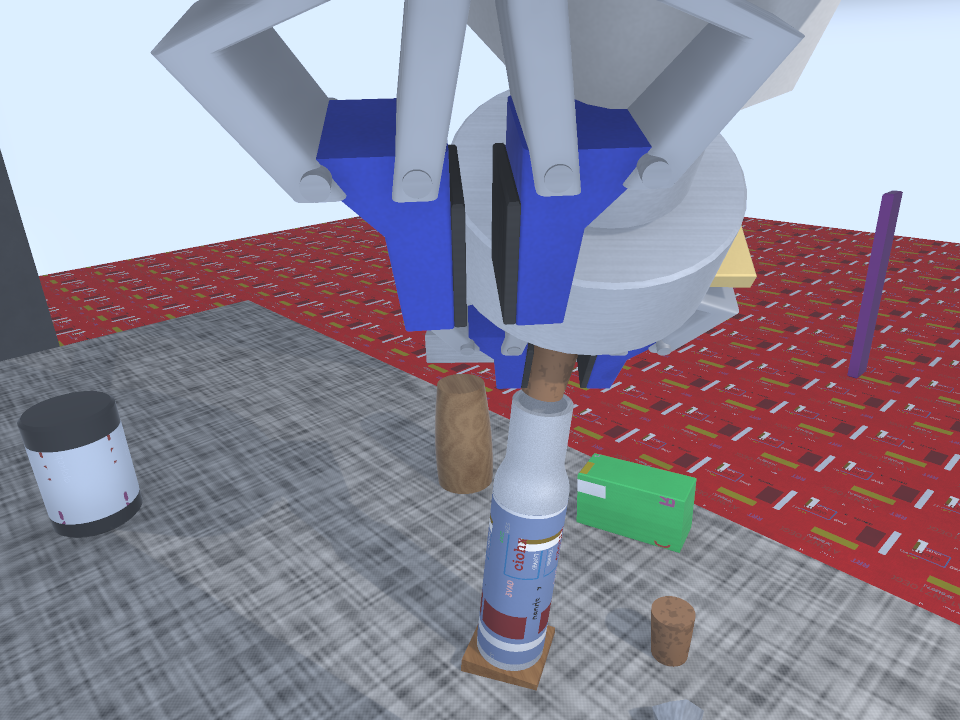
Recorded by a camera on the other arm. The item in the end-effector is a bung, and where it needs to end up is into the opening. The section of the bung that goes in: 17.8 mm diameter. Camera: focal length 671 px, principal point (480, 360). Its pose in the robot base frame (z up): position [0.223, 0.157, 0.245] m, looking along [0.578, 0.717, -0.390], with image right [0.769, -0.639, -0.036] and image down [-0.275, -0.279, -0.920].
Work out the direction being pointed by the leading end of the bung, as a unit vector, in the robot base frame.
[-0.17, 0.18, -0.97]
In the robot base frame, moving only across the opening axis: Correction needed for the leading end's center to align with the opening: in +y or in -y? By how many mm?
-y, 1 mm
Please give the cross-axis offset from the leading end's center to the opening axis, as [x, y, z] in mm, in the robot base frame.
[0.1, -1.2, -0.1]
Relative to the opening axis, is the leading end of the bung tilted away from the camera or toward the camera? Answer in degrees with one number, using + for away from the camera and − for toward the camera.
-2
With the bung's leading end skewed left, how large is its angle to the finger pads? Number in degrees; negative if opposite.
11
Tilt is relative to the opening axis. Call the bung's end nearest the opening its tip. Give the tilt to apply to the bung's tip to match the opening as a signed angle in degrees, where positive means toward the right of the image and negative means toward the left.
+7°
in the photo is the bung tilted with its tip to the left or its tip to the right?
left
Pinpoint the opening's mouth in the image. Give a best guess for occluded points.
(542, 401)
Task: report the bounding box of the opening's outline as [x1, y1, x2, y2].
[518, 389, 567, 413]
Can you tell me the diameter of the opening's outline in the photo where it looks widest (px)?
49 px
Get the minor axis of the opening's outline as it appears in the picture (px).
23 px
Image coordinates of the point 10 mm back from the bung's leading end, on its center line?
(548, 367)
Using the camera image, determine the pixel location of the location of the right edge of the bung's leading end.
(562, 396)
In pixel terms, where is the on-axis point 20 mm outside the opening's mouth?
(549, 353)
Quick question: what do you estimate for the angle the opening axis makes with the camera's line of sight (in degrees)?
62°
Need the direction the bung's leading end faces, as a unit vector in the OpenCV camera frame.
[-0.21, 0.89, 0.41]
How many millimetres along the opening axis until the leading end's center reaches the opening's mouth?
4 mm
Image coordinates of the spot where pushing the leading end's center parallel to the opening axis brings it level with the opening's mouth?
(540, 400)
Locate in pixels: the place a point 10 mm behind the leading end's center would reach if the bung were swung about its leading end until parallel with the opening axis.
(544, 367)
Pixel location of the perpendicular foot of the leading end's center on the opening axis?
(544, 392)
